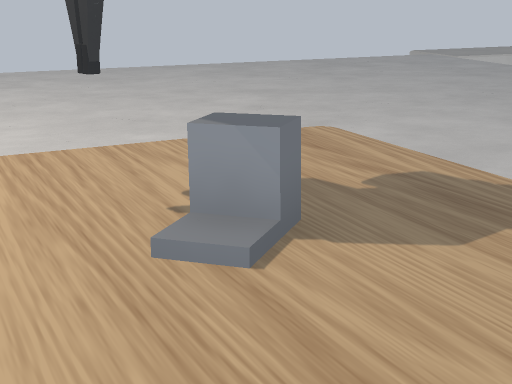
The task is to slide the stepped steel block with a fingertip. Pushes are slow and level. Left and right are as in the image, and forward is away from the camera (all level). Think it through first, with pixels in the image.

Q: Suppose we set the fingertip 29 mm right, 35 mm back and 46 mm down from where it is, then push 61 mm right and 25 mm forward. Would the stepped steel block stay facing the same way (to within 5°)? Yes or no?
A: Center of mass: [241, 183]
Path: [136, 167] to [253, 156]
Looking along the push, its line passes 23 mm left of the center of mass.
Pushing on the left turns it clockwise.
Answer: No
